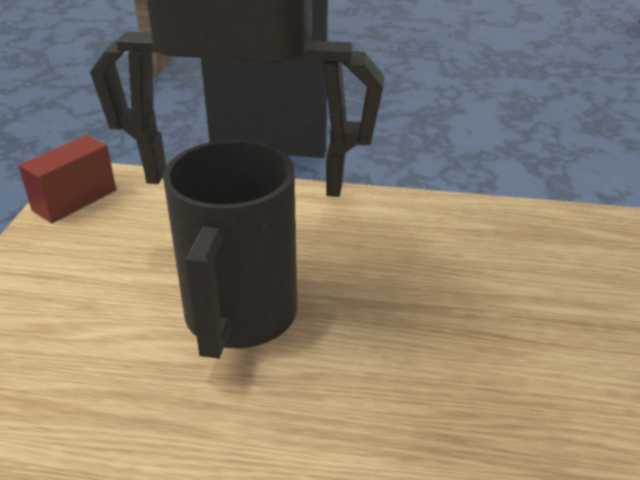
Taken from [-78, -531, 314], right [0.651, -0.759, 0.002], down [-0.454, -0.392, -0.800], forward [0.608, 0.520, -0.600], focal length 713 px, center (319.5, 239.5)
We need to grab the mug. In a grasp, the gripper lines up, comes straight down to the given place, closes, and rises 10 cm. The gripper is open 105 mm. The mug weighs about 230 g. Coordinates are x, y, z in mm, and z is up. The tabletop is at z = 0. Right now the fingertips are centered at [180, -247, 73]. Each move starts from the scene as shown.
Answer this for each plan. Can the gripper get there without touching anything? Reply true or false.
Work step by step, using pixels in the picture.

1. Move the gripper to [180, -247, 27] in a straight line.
Path of the gripper's tip: [244, 183] to [248, 242]
Height above the table: 73 mm to 27 mm
Nothing is in the way.
Answer: true

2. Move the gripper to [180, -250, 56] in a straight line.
Path of the gripper's tip: [244, 183] to [248, 206]
Height above the table: 73 mm to 56 mm
Nothing is in the way.
Answer: true

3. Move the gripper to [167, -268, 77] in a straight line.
Path of the gripper's tip: [244, 183] to [252, 199]
Height above the table: 73 mm to 77 mm
Nothing is in the way.
Answer: true
